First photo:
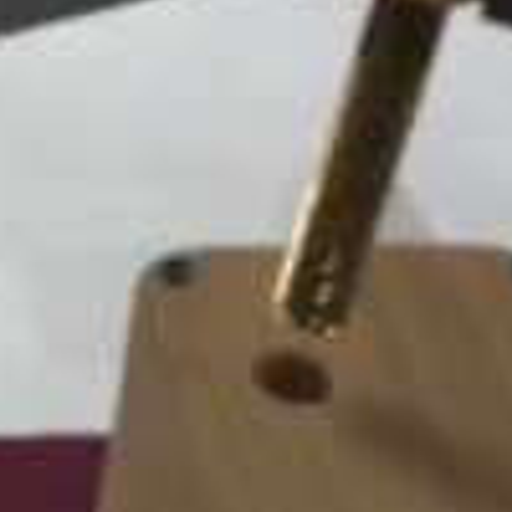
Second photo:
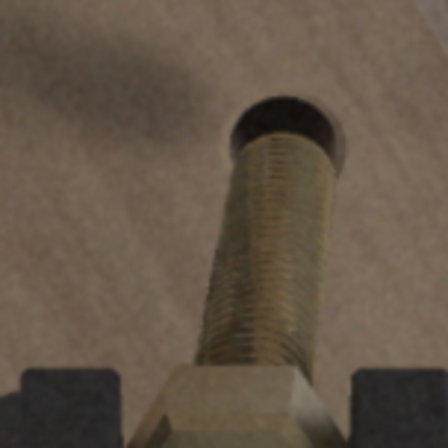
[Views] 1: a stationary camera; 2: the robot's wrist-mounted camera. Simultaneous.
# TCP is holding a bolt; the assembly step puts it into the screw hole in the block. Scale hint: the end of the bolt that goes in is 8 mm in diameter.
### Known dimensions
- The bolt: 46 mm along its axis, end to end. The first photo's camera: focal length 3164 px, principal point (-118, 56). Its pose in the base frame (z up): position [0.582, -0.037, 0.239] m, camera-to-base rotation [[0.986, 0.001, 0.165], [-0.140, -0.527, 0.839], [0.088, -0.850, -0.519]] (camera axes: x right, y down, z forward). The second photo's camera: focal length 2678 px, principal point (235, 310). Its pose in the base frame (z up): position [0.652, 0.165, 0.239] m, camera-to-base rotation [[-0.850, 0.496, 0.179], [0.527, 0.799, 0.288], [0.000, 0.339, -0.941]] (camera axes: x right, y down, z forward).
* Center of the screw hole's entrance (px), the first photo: (296, 376)
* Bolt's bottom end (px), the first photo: (308, 317)
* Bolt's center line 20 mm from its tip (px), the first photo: (364, 148)
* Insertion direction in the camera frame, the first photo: [-0.09, 0.85, 0.52]
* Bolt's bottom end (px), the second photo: (283, 179)
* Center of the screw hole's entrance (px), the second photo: (283, 149)
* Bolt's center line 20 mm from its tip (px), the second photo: (263, 305)
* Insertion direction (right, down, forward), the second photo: [0.00, -0.34, 0.94]
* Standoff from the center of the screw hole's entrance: 7.7 mm
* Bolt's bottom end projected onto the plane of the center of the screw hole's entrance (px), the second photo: (282, 150)
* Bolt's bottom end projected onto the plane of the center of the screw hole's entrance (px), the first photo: (297, 376)
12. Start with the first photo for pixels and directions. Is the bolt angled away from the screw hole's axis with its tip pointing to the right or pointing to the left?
Left
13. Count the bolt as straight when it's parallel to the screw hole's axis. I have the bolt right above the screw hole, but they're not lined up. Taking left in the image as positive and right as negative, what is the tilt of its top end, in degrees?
-6°
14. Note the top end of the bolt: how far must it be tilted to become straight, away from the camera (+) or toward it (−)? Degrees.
-7°
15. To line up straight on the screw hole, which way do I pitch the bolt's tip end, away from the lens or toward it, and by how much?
Away from the lens, 7°
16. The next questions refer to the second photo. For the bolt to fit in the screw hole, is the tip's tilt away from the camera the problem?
No
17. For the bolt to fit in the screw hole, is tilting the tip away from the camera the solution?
Yes
